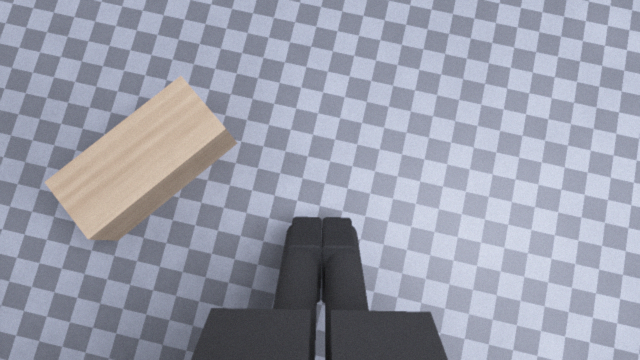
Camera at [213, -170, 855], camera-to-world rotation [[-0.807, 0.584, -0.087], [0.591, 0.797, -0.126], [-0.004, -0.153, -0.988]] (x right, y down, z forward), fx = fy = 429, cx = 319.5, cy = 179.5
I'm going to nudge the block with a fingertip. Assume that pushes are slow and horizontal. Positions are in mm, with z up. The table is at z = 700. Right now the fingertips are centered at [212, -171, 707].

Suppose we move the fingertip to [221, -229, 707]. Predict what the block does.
It slides, and turns counterclockwise by about 35° (seen from above).

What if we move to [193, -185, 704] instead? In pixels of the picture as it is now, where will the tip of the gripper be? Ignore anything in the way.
[340, 179]
